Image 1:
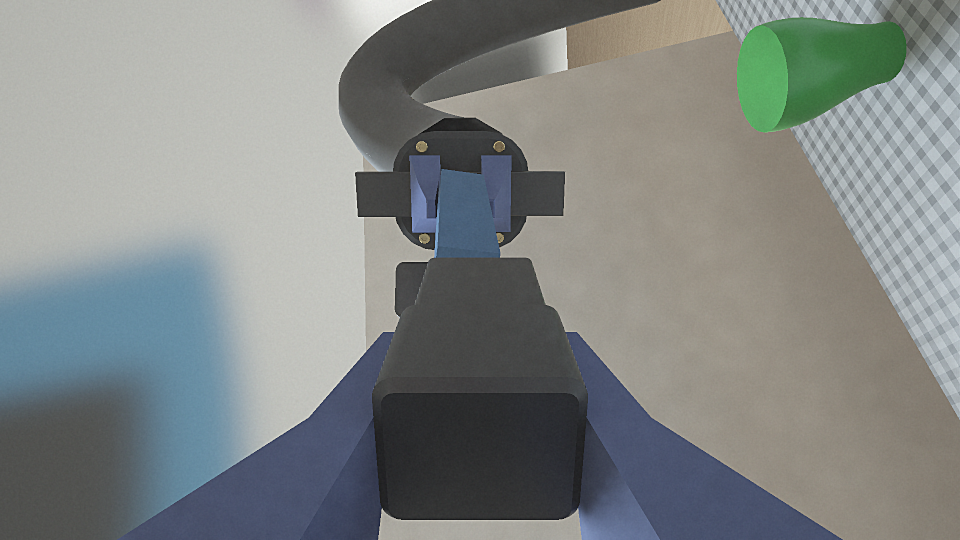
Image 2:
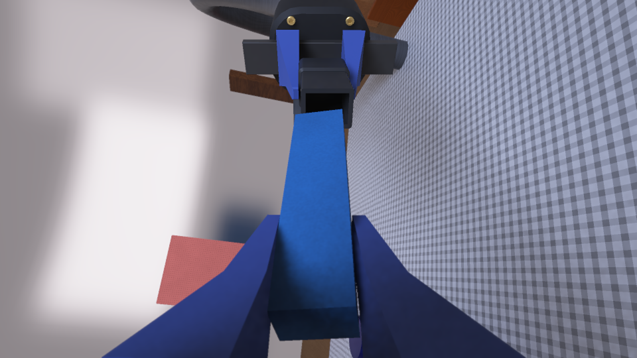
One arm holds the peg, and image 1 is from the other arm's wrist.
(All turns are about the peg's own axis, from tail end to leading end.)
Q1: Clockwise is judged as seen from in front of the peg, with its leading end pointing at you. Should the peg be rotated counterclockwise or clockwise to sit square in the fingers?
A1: Counterclockwise
